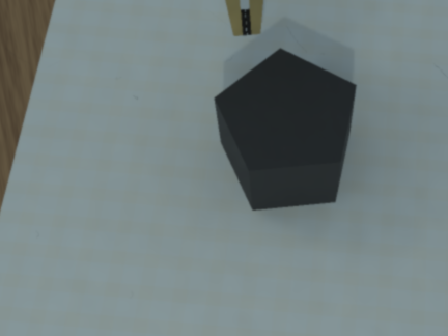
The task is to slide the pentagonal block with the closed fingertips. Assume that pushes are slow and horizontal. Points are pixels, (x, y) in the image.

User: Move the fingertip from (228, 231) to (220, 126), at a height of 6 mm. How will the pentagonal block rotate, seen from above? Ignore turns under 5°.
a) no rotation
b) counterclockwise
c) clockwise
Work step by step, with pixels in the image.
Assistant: In the image, it goes mostly up.
The center of mass is at (288, 134). Projected to the push's height, it's at (288, 149).
The push's line passes left of the center of mass.
Pushing up, left of the center of mass, turns it clockwise.
Answer: c
